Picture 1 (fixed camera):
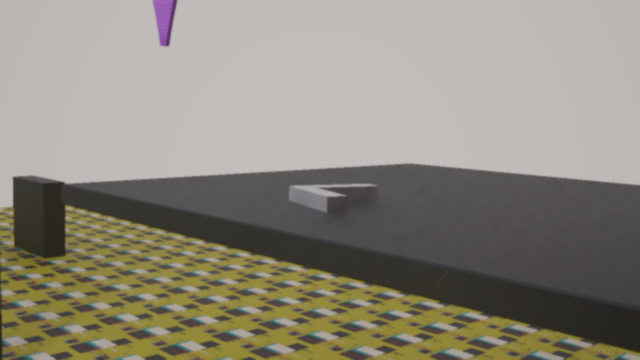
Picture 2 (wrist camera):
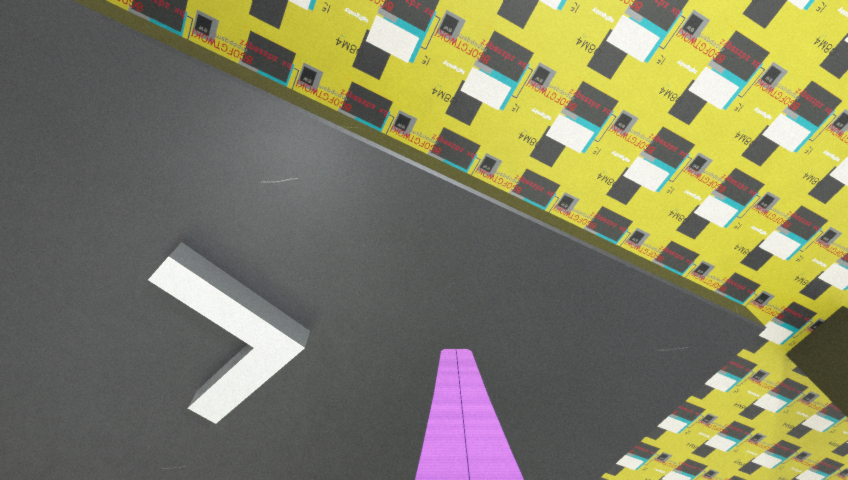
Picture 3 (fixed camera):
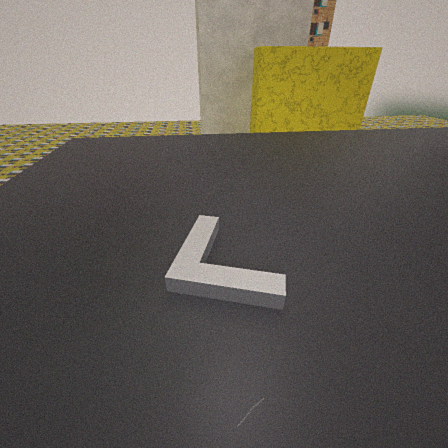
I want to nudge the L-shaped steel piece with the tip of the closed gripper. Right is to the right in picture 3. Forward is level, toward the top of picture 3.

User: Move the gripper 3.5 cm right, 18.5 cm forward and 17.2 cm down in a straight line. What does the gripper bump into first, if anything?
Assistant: The L-shaped steel piece
